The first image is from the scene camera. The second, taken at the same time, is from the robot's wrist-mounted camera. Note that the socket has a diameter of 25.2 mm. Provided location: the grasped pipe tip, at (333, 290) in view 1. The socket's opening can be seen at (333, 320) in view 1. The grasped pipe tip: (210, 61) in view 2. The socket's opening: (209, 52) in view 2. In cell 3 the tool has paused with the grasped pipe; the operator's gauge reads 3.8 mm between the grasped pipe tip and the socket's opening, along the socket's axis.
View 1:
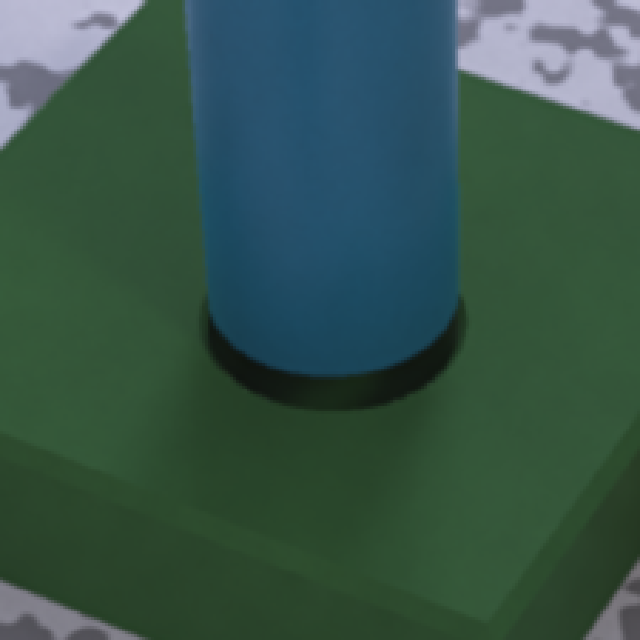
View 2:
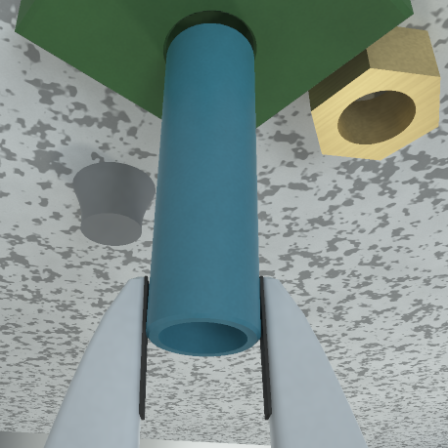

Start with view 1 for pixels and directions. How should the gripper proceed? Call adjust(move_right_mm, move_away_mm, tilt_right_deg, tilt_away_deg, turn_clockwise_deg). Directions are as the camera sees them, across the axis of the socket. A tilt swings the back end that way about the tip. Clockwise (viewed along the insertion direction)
adjust(0.0, 0.0, 2, 0, 0)
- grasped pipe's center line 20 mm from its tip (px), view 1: (326, 127)
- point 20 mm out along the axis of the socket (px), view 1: (333, 159)
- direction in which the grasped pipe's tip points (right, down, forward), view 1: [0.03, 0.66, 0.75]
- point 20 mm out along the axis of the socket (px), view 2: (211, 104)
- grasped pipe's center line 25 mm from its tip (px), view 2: (208, 129)
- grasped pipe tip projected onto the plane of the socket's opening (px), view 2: (209, 52)
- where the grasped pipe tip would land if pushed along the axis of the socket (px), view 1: (333, 320)
